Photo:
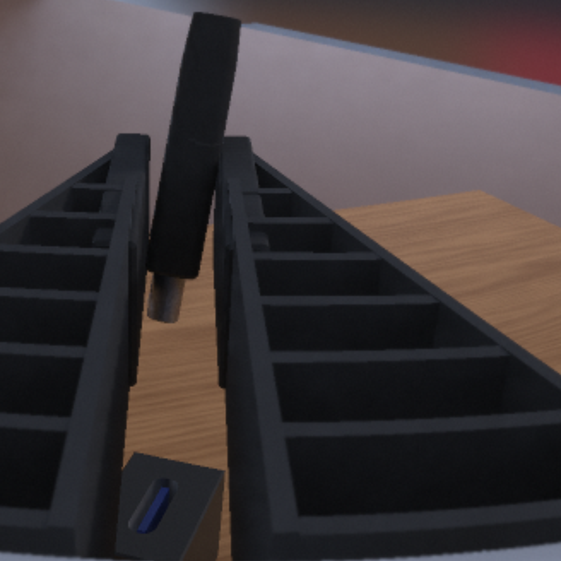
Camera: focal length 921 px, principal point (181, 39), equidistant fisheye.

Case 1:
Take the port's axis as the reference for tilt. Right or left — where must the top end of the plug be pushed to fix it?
It must be pushed to the left.
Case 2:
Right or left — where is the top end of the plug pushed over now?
It is pushed over to the right.
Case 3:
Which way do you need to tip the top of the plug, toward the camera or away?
toward
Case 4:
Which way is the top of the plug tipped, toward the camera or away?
away
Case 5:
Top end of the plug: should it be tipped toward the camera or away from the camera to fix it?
toward
